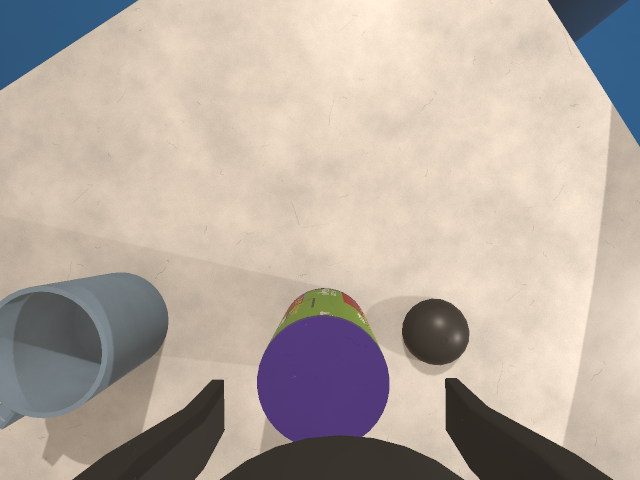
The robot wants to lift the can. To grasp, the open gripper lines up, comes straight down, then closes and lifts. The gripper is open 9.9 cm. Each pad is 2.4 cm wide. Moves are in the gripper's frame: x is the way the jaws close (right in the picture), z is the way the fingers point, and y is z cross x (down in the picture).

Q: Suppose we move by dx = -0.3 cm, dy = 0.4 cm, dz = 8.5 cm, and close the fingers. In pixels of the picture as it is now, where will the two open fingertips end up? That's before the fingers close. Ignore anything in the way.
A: [256, 352] and [400, 351]

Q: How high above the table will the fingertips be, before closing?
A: 6.4 cm

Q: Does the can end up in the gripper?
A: Yes.

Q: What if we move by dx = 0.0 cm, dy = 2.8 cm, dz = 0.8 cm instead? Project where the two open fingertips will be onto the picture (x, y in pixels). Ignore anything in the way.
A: [230, 455] and [440, 455]

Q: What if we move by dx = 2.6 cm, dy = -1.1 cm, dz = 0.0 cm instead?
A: [281, 381] and [503, 380]

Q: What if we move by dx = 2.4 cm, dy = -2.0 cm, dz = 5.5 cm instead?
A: [289, 329] and [454, 328]

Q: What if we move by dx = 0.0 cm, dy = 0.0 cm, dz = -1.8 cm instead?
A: [211, 426] and [460, 426]

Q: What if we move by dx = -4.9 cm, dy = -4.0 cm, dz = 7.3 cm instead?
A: [181, 293] and [332, 291]

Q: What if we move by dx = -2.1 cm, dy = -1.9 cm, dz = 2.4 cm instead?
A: [197, 346] and [388, 344]

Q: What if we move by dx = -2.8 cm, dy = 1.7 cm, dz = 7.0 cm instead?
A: [213, 380] and [365, 379]
